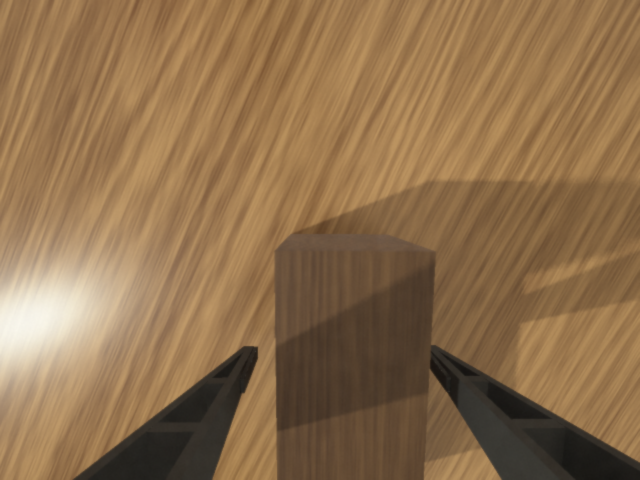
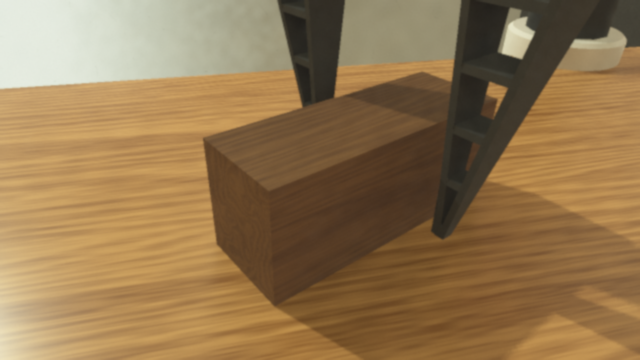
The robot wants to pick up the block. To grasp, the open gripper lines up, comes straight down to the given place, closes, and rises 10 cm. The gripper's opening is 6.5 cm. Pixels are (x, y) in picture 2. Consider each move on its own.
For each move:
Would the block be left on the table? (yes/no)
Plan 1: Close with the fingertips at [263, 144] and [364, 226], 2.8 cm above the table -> no
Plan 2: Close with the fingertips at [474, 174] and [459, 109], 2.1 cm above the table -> yes
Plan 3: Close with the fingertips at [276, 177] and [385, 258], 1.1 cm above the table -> no
